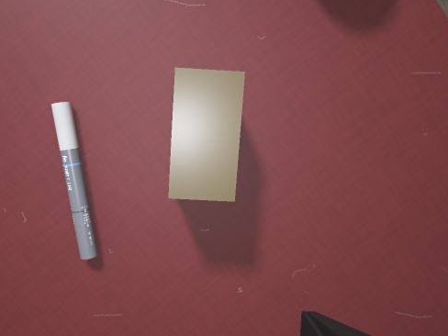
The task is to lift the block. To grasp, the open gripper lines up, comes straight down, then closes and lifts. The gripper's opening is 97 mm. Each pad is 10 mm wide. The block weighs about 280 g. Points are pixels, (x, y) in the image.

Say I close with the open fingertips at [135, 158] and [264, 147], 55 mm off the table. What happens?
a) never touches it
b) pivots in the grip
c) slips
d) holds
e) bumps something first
d
